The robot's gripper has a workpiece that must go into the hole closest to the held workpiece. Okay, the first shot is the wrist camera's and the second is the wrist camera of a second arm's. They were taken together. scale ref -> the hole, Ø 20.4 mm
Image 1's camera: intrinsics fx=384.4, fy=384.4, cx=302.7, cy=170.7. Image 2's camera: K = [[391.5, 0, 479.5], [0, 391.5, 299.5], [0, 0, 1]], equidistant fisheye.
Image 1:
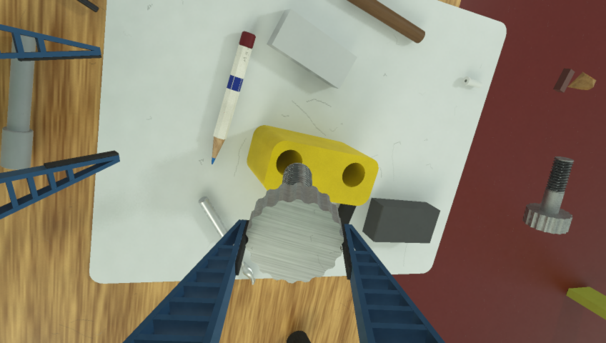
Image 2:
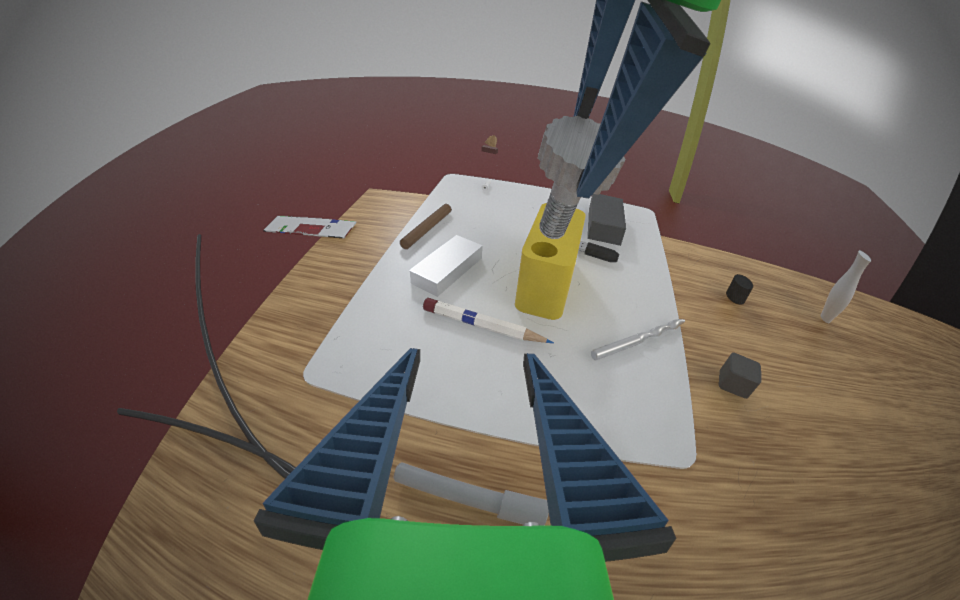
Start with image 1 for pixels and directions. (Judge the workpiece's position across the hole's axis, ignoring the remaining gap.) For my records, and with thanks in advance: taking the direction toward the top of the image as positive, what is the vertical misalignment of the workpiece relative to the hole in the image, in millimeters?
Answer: -2.9 mm
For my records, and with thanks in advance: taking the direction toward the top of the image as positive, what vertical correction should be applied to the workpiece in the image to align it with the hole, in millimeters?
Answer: +2.9 mm
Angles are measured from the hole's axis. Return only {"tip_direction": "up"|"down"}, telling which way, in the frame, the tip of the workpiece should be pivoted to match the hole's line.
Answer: {"tip_direction": "down"}
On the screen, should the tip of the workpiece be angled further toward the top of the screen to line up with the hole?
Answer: No
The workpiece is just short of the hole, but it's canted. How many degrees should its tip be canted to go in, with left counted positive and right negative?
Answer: +21°
